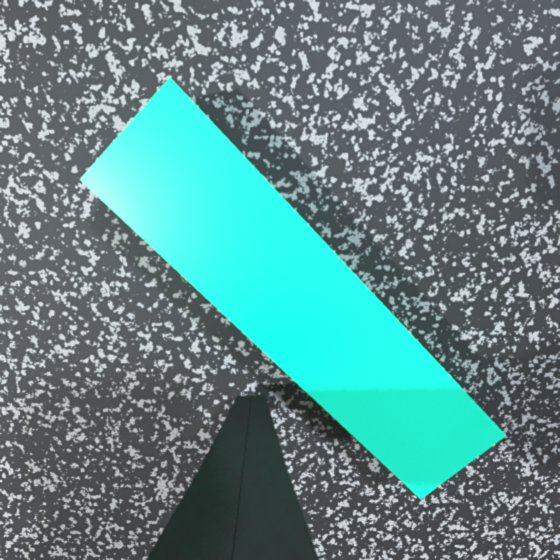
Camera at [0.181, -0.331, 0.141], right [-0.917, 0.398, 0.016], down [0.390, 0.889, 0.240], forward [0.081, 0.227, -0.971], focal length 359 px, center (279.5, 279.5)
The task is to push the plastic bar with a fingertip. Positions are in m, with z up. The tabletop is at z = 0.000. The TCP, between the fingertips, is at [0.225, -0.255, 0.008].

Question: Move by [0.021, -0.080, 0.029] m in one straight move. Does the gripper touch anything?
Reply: No

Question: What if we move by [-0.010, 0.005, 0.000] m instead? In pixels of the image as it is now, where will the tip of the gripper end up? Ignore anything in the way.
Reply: [277, 406]
